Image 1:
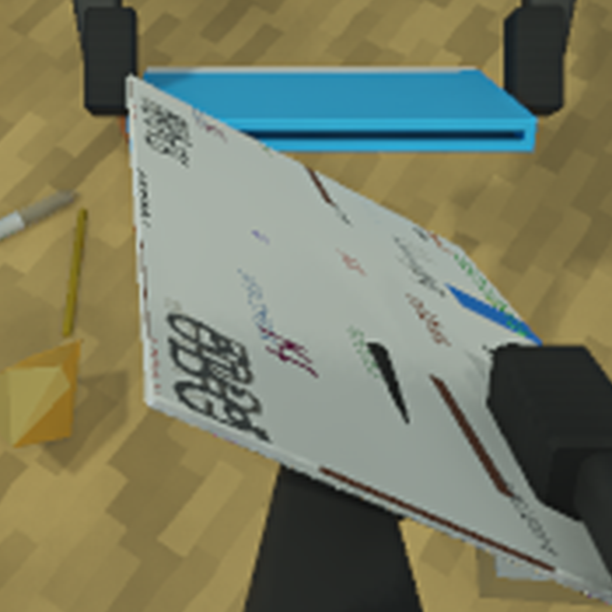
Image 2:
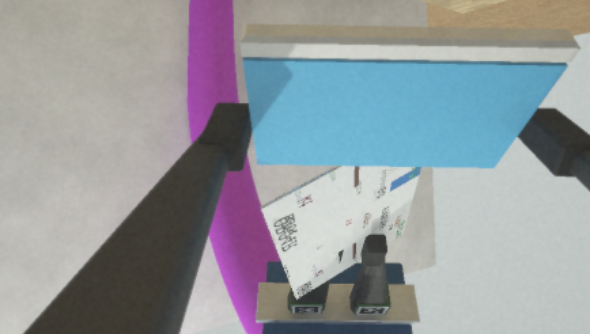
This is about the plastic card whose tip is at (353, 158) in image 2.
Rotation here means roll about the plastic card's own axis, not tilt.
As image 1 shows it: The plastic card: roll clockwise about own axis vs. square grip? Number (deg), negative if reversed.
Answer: 29
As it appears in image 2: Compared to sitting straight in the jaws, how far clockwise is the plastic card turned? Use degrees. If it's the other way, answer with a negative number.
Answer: -29
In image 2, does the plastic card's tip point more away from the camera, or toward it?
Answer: Toward
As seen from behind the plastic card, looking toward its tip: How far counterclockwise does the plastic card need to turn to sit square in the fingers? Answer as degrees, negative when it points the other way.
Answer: 29
